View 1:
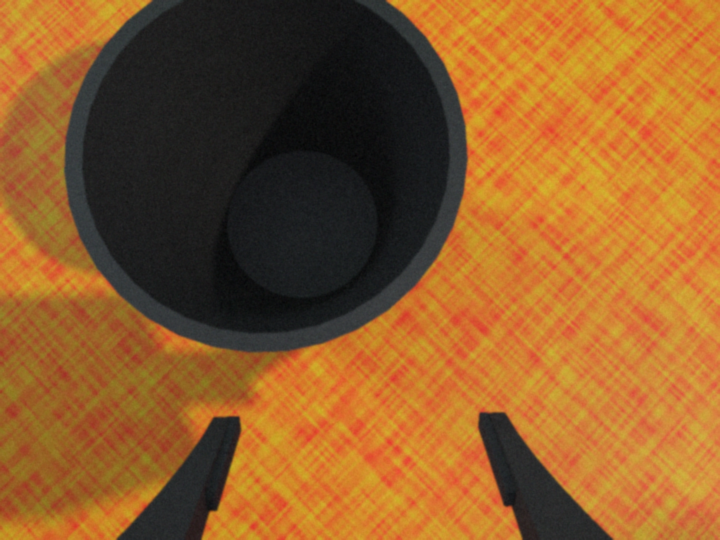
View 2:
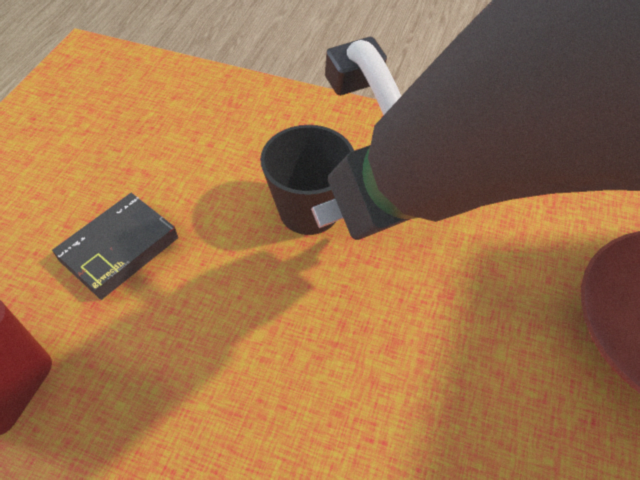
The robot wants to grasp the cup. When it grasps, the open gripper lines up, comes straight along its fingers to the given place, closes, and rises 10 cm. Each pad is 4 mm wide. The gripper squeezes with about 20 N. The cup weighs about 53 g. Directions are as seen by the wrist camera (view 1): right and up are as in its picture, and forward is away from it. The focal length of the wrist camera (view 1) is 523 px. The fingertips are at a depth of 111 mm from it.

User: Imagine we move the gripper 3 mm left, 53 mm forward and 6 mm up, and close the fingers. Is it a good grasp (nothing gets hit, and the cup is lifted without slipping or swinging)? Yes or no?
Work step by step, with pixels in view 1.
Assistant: Open fingertips: [269, 355] and [429, 352]
Their height above the table: 3 mm
Way in: clear.
Between the pads: nothing. They close 13 mm to the side of it.
Answer: No
